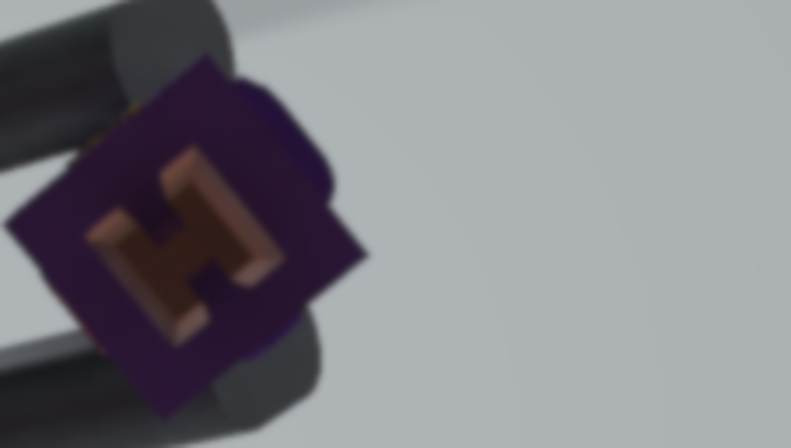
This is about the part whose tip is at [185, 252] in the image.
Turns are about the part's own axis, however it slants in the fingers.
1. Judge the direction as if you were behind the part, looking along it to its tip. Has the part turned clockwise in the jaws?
Yes
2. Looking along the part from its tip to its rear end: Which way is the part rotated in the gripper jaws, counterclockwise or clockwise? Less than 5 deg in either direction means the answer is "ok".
Counterclockwise
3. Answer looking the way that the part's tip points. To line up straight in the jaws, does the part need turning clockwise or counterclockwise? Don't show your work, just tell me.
Counterclockwise
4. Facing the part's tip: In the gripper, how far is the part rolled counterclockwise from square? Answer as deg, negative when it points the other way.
22
